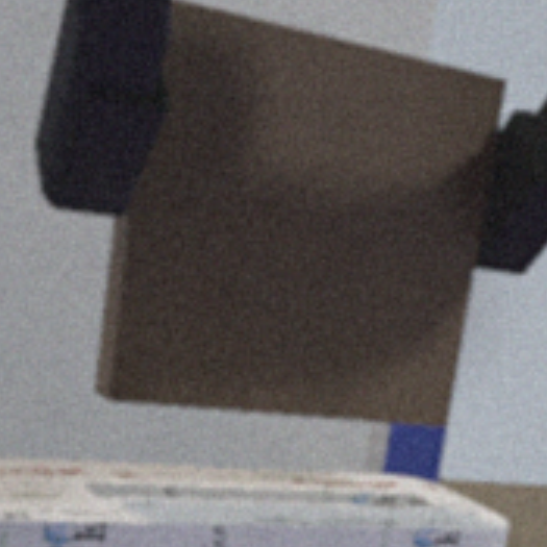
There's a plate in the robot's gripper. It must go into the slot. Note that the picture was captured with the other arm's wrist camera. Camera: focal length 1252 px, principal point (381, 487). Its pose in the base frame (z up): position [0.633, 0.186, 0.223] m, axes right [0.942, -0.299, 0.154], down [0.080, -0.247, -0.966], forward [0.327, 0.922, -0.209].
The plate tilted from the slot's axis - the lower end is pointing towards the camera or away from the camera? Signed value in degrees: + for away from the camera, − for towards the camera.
-0.5
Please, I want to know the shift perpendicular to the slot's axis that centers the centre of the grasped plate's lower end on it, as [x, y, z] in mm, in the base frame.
[0.0, 0.0, 0.0]
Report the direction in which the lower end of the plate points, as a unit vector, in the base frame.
[-0.01, -0.01, -1.00]
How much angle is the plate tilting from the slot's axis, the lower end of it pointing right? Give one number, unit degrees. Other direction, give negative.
-0.2
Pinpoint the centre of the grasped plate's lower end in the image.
(280, 411)
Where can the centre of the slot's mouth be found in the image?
(268, 495)
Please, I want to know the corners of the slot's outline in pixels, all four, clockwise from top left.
(82, 482), (413, 494), (436, 506), (96, 496)
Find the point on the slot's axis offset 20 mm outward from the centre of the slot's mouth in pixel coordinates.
(287, 361)
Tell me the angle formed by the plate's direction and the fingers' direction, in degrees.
44.8°
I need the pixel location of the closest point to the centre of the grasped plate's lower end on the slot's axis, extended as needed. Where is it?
(280, 411)
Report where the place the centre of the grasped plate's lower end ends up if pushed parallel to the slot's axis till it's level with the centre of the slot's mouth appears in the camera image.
(268, 495)
